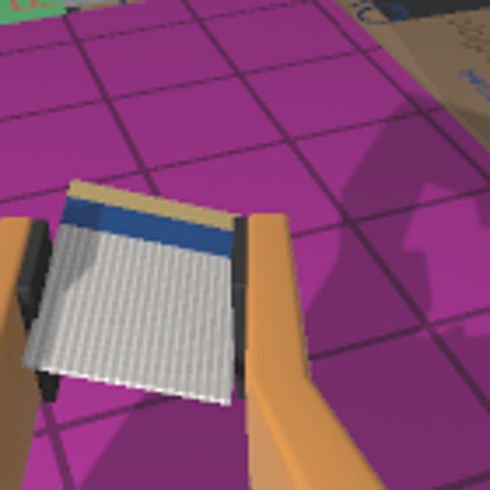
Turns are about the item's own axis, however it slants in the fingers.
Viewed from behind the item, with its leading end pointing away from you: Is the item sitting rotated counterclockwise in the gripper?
No
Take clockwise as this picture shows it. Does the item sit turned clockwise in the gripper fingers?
Yes
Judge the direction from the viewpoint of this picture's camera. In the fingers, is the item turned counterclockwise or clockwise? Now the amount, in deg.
Clockwise, 15.4 degrees
